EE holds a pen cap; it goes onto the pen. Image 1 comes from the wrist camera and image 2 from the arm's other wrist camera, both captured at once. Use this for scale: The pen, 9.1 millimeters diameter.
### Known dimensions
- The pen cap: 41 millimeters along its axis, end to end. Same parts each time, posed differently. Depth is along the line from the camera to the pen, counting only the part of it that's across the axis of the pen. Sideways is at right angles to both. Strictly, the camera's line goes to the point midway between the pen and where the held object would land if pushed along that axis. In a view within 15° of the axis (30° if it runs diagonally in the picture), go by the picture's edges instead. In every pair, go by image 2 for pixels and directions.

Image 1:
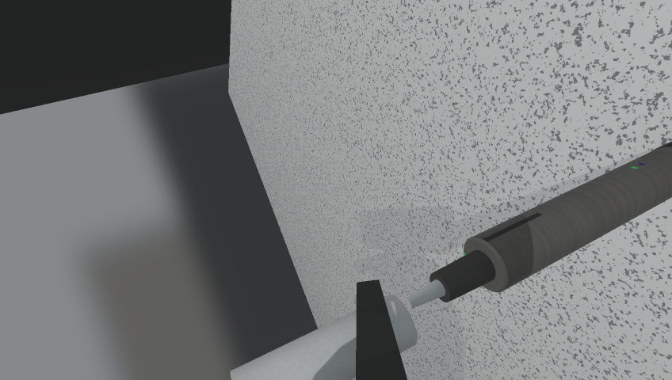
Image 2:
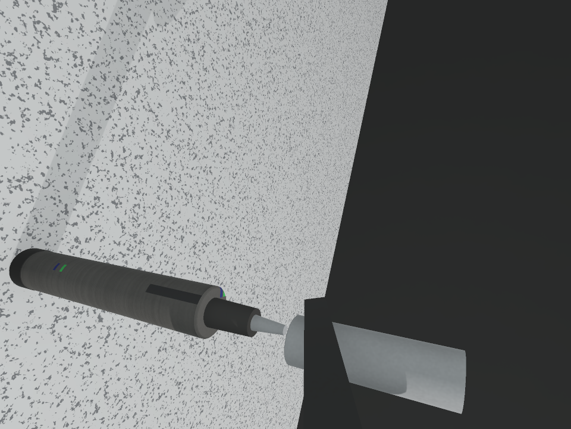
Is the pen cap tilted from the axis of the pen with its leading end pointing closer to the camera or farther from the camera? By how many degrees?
0 degrees
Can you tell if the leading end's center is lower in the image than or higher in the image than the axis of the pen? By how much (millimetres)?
1.8 mm lower
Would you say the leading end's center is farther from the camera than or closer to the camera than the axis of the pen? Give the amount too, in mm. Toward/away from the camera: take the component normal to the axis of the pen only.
2.1 mm closer
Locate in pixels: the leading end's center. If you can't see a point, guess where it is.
(293, 339)
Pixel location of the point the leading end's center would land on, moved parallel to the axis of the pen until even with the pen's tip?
(280, 336)
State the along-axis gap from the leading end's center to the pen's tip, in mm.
3.9

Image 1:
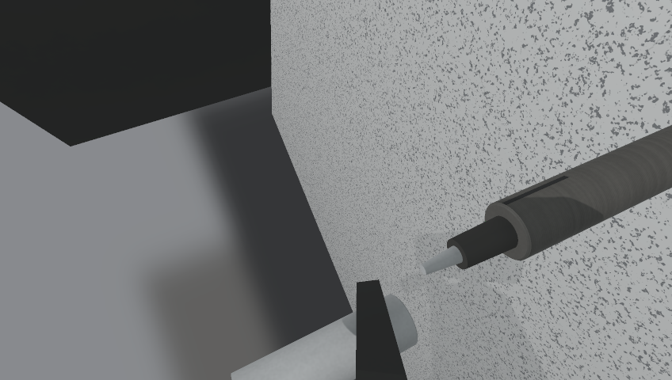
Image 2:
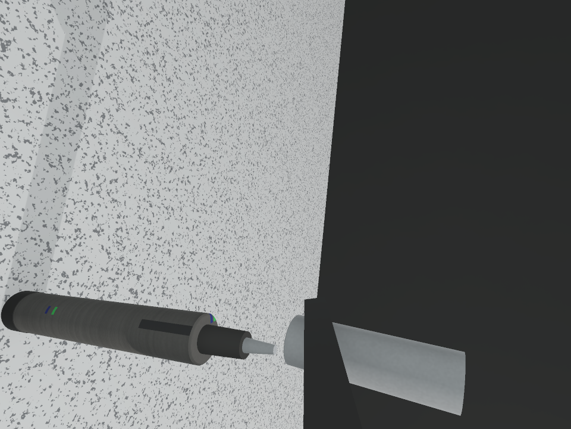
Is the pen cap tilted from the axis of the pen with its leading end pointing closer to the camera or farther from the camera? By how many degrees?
0 degrees
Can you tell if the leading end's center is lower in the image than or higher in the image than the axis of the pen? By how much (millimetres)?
3.5 mm higher
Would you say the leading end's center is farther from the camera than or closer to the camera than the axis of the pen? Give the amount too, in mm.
9.1 mm closer
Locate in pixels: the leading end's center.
(293, 339)
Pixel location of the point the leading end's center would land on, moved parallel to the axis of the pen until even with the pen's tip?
(264, 335)
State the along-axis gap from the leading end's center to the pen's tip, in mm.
8.7

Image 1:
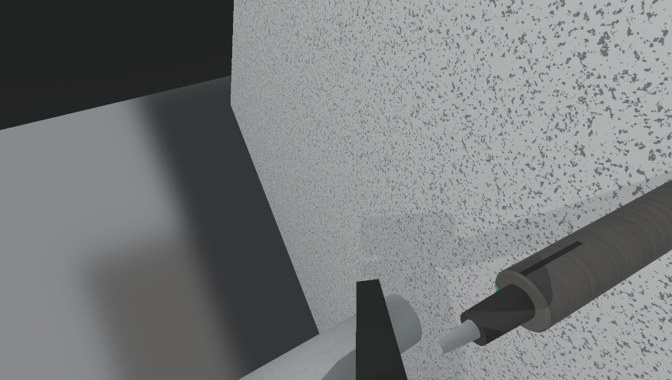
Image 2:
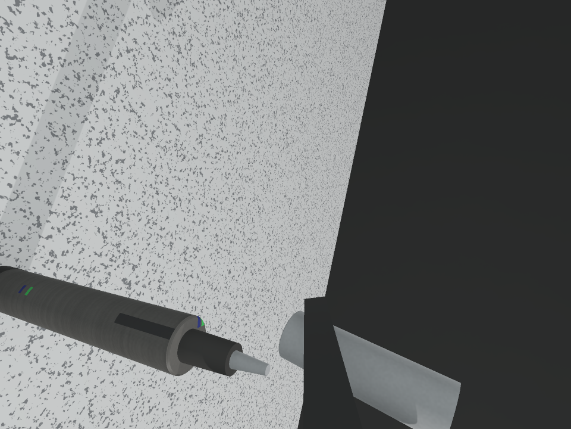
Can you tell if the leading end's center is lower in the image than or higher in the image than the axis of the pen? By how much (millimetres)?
10.0 mm higher
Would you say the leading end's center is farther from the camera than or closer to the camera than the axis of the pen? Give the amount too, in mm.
6.4 mm farther
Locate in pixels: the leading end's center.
(291, 333)
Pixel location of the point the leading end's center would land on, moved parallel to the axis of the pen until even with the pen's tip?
(286, 332)
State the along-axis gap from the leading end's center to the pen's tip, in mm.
1.3

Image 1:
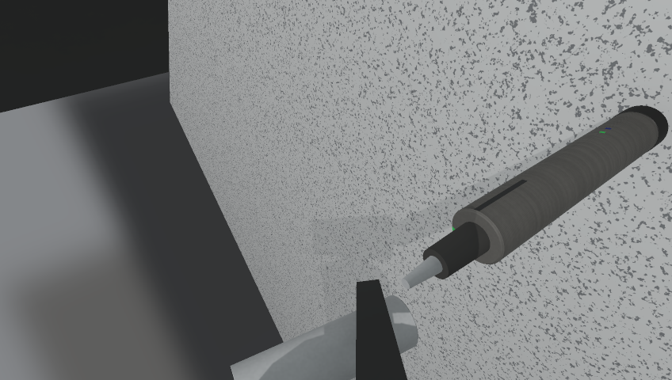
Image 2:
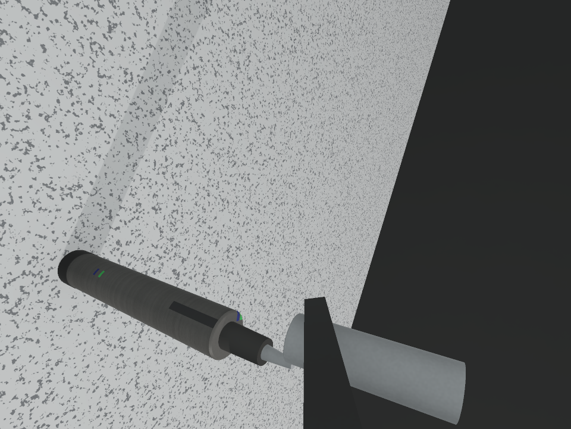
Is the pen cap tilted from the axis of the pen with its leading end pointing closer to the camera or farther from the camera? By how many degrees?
8 degrees closer
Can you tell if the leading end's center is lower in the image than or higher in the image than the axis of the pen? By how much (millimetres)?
6.6 mm higher
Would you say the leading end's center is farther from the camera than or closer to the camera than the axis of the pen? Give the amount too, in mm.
9.5 mm closer
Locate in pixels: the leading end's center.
(292, 337)
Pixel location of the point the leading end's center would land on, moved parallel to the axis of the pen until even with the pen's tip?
(288, 335)
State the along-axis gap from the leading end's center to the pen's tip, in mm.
1.4

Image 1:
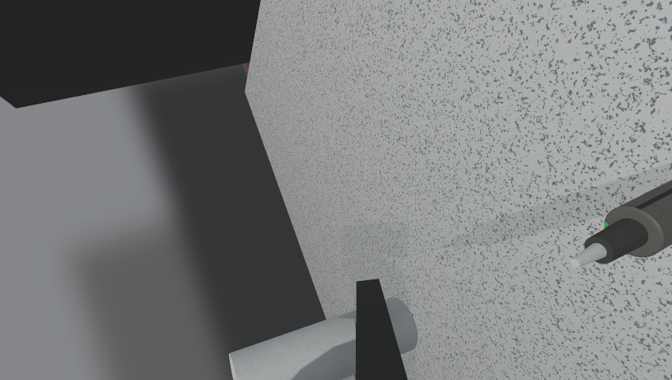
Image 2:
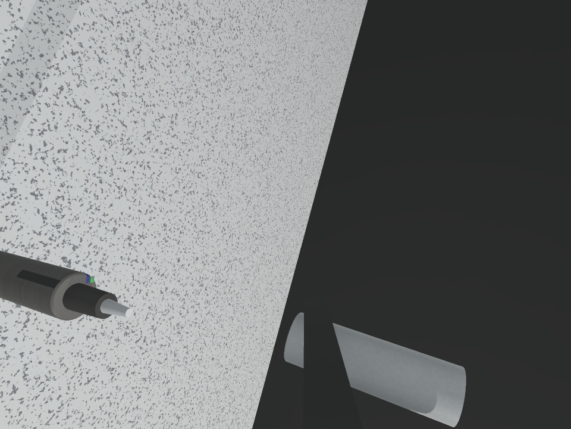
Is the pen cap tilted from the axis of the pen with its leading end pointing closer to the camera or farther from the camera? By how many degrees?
7 degrees closer
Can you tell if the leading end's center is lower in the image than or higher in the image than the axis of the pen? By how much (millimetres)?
6.3 mm higher
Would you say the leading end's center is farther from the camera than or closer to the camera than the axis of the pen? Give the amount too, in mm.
4.9 mm farther
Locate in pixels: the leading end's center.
(293, 336)
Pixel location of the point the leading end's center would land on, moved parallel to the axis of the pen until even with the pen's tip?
(147, 296)
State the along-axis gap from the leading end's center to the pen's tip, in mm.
51.9

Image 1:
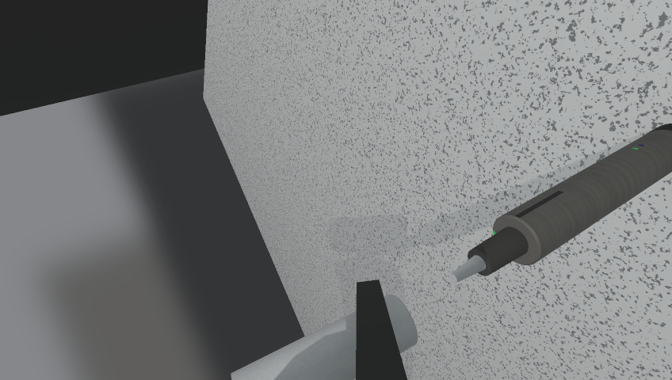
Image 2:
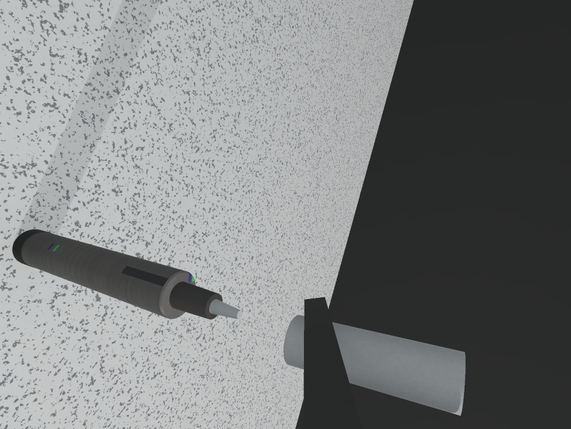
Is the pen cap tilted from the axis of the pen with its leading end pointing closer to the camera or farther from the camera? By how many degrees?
2 degrees closer
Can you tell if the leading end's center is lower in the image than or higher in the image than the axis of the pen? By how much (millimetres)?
1.7 mm lower
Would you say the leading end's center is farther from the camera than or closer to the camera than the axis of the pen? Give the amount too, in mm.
1.3 mm closer
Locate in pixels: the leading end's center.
(293, 339)
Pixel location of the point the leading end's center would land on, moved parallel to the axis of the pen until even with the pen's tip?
(235, 319)
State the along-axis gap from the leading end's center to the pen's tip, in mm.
19.4
